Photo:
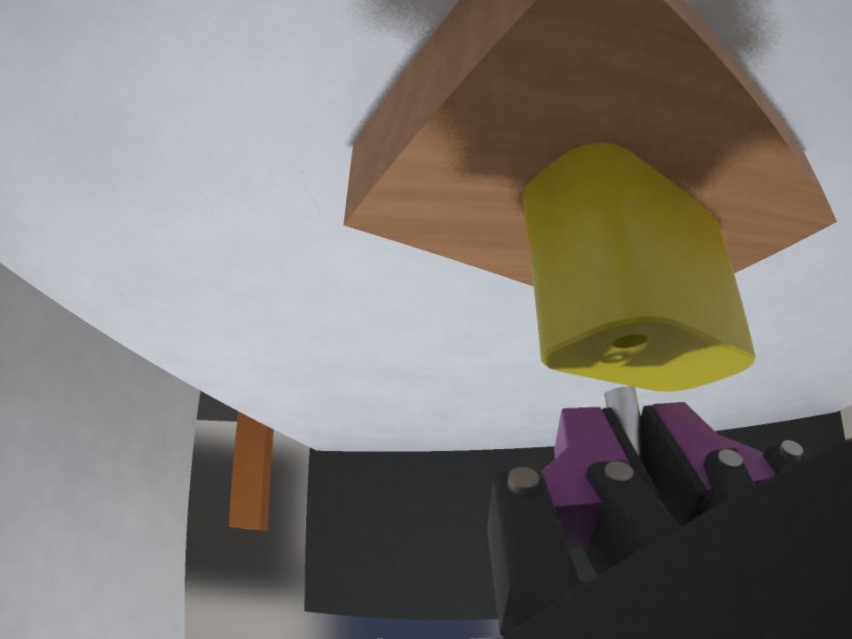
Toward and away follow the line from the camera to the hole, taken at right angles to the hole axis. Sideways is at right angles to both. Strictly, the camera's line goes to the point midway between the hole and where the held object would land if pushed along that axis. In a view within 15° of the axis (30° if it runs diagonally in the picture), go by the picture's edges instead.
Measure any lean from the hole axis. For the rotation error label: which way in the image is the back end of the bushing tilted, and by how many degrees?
Right, 3°

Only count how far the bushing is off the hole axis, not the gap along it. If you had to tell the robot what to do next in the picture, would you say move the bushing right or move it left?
I'd say move it right.

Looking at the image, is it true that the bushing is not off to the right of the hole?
Yes

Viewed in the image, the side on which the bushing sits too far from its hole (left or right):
Left

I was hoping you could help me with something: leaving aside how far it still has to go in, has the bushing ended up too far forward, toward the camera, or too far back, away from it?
back

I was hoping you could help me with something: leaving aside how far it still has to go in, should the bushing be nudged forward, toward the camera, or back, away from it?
forward
